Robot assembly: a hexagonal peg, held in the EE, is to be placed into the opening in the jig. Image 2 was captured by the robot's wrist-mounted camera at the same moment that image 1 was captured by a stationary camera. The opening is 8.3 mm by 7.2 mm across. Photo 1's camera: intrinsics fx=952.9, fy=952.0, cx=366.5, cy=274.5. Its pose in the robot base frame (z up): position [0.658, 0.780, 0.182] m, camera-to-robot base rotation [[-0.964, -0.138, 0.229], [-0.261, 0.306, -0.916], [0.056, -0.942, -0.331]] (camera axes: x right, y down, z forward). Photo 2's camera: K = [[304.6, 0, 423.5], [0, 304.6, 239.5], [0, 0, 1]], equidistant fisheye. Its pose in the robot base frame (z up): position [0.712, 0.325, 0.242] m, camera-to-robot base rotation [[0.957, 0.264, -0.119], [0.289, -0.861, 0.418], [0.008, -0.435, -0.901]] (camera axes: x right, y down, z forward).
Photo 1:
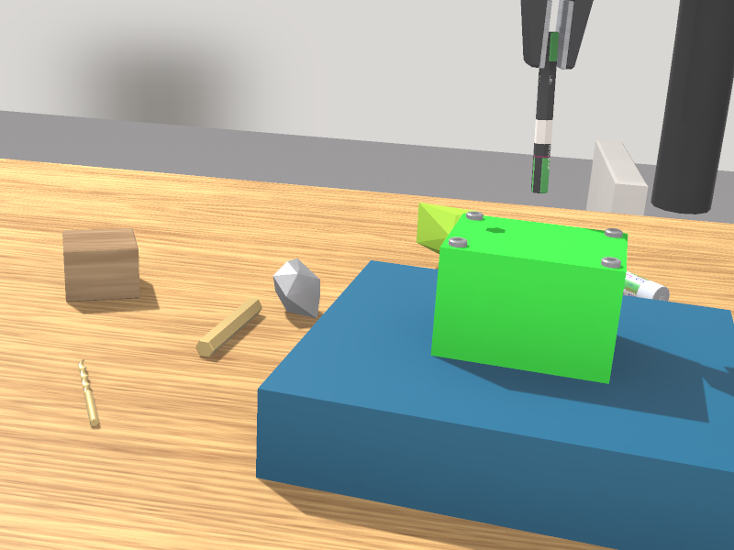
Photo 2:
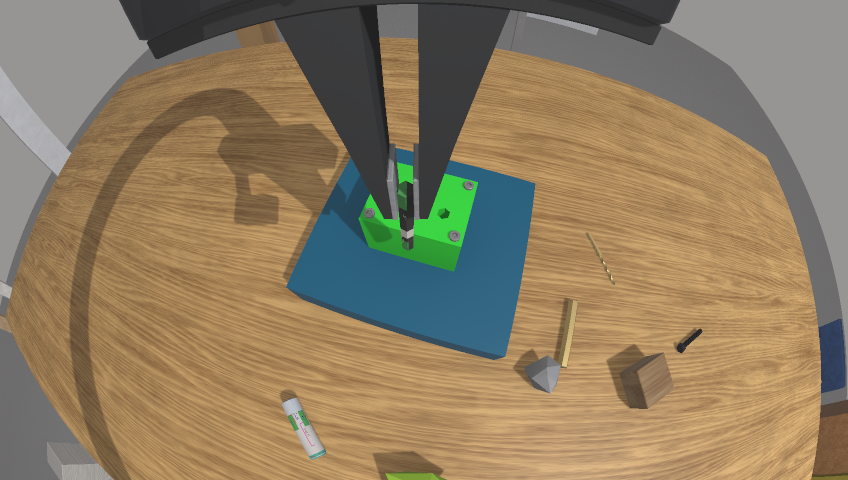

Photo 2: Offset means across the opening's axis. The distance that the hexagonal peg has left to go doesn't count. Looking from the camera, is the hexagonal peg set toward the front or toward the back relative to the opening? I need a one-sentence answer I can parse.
It is set toward the front.
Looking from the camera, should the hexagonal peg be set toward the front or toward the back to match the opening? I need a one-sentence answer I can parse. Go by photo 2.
It should be set toward the back.
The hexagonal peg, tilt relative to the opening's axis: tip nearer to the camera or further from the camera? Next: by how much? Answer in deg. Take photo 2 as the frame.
6 degrees further
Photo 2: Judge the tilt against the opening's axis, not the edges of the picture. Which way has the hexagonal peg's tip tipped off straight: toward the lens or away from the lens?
Away from the lens, by 6°.
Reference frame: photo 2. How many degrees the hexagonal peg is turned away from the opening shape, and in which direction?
17° counterclockwise
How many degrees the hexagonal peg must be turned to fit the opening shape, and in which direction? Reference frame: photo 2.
17° clockwise
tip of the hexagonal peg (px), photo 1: (539, 192)
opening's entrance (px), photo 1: (495, 230)
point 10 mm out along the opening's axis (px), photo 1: (498, 205)
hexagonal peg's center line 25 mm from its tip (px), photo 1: (543, 131)
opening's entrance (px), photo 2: (443, 213)
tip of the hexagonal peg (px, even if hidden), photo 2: (408, 245)
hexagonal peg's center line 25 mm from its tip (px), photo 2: (407, 228)
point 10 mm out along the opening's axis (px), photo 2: (444, 204)
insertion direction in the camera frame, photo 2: [-0.01, 0.43, 0.90]
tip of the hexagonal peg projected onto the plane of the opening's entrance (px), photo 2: (408, 251)
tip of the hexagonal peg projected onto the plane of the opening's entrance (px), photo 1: (536, 214)
